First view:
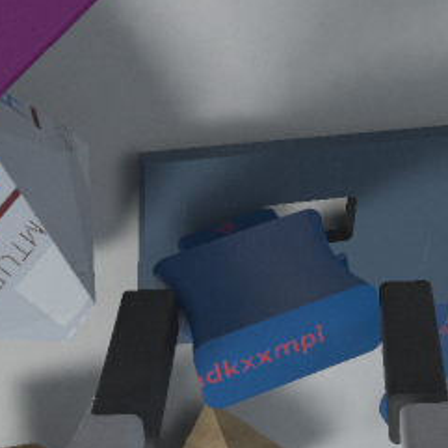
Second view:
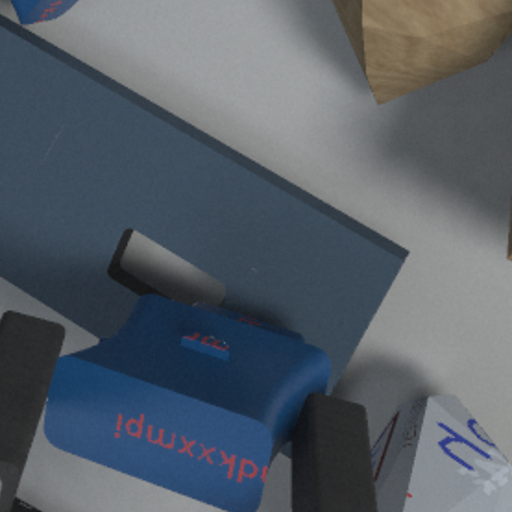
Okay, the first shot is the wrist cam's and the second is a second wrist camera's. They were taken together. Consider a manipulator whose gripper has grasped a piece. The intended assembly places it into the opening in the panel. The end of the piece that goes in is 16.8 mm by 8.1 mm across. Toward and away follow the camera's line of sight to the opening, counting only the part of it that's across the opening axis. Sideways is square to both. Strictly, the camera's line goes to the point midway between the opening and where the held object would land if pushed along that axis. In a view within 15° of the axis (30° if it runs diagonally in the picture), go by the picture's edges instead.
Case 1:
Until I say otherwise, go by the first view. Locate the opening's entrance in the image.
x=308, y=223
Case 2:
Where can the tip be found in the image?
x=229, y=241
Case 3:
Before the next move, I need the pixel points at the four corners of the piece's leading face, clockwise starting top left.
x=177, y=238, x=270, y=206, x=278, y=244, x=188, y=276
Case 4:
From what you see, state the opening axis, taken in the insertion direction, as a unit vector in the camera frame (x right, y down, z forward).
[-0.40, -0.50, 0.77]
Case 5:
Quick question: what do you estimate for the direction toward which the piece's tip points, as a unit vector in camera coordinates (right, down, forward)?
[-0.39, -0.50, 0.77]
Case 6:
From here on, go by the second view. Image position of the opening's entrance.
x=165, y=280
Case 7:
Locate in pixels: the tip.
x=246, y=342
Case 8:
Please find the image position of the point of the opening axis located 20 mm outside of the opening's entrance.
x=100, y=327
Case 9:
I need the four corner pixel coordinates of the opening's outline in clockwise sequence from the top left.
x=126, y=225, x=228, y=286, x=204, y=336, x=104, y=274
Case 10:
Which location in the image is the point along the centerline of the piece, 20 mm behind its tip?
x=189, y=398
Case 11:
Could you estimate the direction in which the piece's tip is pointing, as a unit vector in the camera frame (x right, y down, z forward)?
[0.33, -0.27, 0.90]
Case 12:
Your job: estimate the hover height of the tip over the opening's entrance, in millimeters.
2.8
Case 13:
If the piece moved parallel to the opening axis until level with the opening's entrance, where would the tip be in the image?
x=253, y=335
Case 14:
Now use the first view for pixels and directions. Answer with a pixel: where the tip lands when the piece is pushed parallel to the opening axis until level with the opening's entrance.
x=224, y=232
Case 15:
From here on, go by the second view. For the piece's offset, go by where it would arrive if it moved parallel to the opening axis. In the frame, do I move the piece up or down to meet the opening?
up
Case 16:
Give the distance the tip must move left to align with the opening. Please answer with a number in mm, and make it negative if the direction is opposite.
13.5
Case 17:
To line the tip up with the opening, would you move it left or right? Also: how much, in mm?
13.5 mm left
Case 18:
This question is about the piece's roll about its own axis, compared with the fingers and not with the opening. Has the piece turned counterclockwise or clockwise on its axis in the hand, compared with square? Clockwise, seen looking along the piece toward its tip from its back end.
Counterclockwise
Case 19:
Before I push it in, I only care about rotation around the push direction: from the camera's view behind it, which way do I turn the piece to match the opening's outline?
Clockwise
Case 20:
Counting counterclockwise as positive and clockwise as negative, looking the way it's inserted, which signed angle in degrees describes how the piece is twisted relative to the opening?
14°
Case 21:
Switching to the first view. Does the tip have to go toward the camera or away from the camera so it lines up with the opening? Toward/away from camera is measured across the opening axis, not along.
Away
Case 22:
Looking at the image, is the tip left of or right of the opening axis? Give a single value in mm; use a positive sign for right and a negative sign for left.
-12.6
